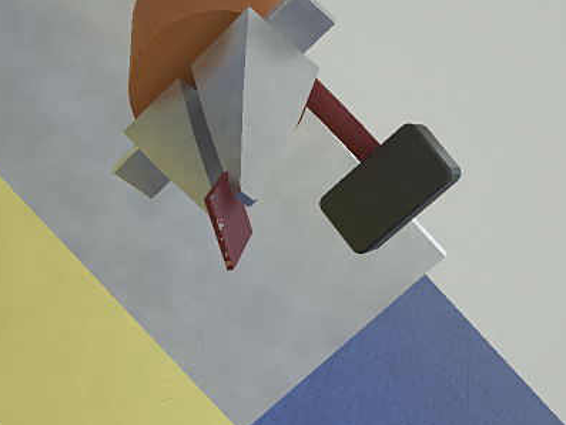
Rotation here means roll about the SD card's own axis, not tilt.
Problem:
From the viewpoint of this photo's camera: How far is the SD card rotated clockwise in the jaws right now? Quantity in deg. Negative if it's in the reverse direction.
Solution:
+28.4
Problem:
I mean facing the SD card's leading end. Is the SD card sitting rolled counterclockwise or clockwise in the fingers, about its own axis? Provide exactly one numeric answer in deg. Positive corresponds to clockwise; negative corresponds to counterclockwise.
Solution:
+28.4
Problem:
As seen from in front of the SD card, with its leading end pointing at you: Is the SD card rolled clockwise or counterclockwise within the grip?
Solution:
clockwise
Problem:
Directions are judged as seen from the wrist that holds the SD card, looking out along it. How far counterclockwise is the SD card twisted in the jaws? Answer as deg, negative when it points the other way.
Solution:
+28.4
